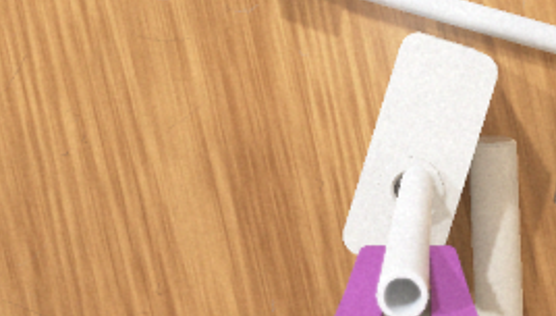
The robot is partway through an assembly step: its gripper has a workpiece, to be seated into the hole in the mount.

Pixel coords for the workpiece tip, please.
x=417, y=181

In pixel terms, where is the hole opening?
x=410, y=189

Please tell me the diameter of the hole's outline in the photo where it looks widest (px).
33 px

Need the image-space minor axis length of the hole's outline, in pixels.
33 px

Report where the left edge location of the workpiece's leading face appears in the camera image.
x=401, y=181

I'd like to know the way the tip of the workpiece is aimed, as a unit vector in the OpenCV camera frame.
[0.04, -0.03, 1.00]

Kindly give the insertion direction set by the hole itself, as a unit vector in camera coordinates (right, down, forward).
[0.00, -0.02, 1.00]

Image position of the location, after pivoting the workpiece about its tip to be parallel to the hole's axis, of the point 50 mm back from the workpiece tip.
x=417, y=232

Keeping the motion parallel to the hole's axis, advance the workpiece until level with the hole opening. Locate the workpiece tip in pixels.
x=417, y=180

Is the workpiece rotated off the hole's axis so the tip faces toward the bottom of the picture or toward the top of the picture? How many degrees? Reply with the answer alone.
up, 1°

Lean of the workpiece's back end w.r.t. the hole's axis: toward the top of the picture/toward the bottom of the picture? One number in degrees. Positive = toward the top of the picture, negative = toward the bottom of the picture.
-1

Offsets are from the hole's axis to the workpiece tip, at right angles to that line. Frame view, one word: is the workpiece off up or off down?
up

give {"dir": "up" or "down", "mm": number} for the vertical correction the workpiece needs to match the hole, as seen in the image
{"dir": "down", "mm": 2.8}

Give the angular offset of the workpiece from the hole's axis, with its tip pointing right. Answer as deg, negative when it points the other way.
2

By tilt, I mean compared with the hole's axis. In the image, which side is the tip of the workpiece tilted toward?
Right

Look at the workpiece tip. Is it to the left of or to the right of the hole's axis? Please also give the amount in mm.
right, 2.0 mm
